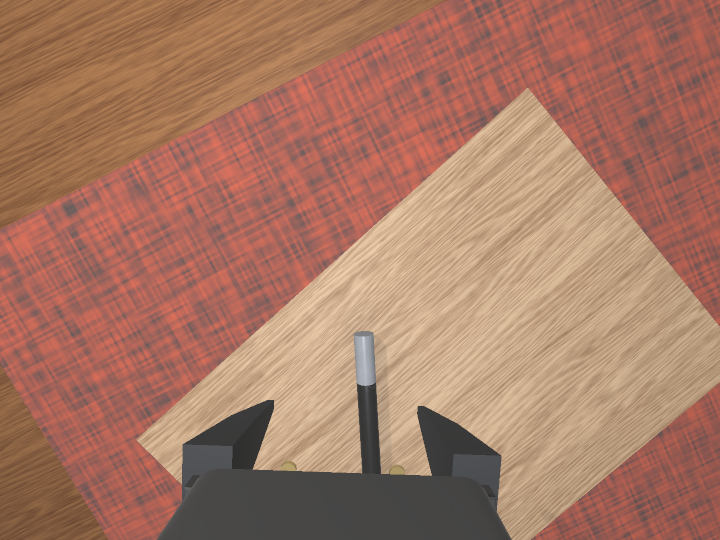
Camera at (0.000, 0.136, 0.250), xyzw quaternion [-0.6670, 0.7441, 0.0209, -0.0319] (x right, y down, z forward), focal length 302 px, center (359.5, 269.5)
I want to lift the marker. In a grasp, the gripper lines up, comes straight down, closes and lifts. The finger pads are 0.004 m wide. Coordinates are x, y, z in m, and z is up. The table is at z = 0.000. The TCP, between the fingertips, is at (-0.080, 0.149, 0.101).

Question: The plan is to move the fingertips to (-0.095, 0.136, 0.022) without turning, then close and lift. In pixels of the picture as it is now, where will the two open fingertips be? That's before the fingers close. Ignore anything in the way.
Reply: (320, 368) and (414, 372)

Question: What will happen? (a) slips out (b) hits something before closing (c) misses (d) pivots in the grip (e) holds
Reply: c
